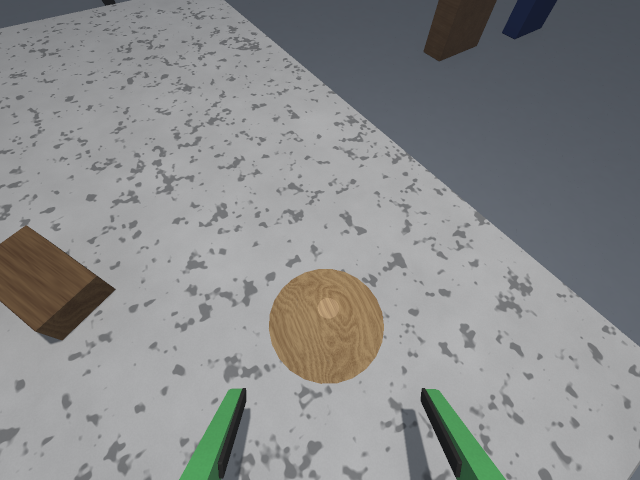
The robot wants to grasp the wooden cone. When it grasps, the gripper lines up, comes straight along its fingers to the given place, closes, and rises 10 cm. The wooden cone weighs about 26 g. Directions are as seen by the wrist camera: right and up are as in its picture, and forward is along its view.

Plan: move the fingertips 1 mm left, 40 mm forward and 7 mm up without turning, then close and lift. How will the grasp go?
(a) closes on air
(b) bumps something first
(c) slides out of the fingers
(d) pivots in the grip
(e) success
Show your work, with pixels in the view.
Open fingertips: (261, 346) and (395, 346)
Their height above the table: 11 mm
Way in: clear.
The fingers overlap it by 4 mm from their tips.
They meet a corner or a slope.
That's too steep for friction to hold.
Answer: c

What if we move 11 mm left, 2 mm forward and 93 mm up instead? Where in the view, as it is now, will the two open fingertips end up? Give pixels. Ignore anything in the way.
(223, 190) and (395, 193)

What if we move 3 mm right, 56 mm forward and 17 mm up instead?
(272, 322) and (396, 322)

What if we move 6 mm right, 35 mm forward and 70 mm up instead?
(272, 239) and (411, 241)
